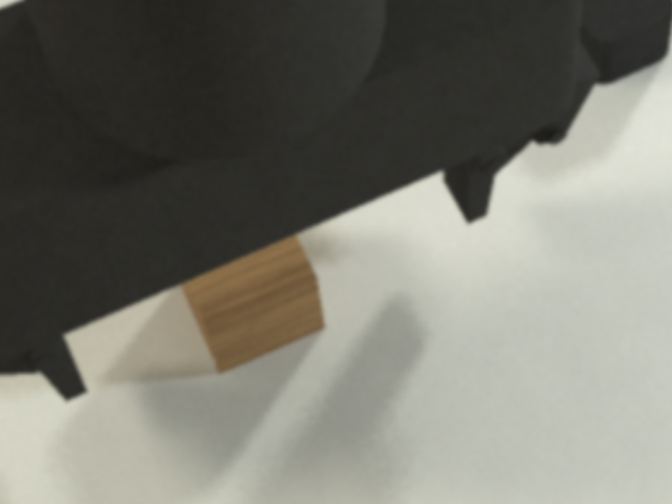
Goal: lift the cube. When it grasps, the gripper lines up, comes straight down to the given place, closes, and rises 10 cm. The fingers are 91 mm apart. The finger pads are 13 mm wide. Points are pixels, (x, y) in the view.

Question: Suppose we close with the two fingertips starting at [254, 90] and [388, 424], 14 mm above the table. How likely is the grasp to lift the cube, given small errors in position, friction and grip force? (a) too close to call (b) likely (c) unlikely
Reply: a
